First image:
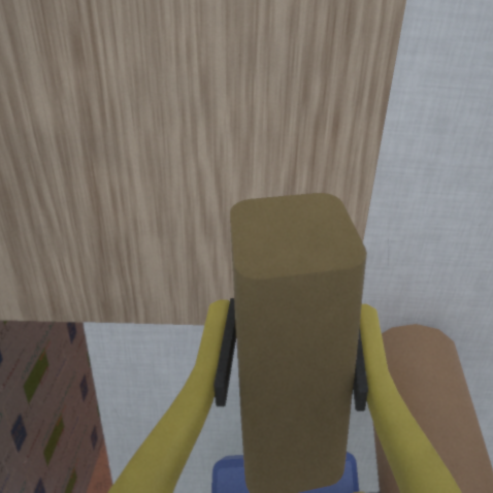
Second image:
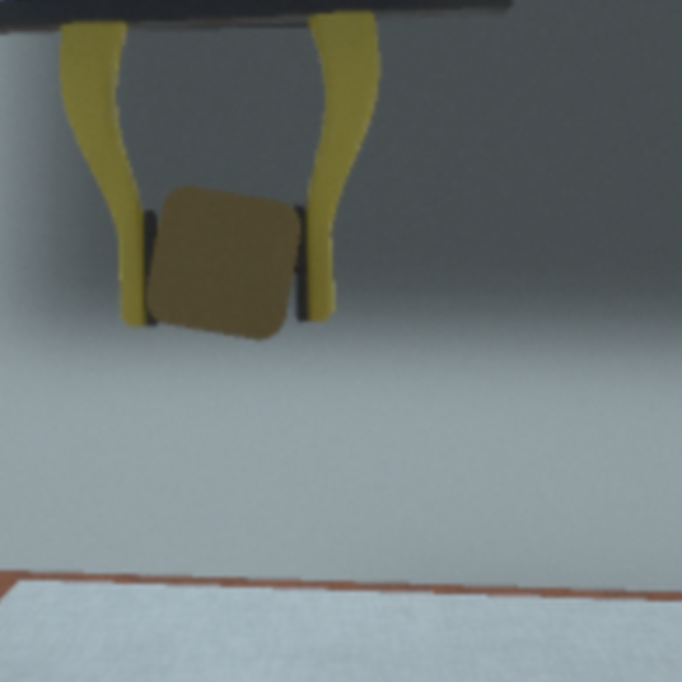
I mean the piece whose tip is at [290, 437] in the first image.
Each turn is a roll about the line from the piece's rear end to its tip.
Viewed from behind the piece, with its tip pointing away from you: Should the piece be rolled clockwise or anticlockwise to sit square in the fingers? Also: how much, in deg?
Clockwise, 12°
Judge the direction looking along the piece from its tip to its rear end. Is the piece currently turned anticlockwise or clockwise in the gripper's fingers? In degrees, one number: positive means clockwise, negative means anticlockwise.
+12
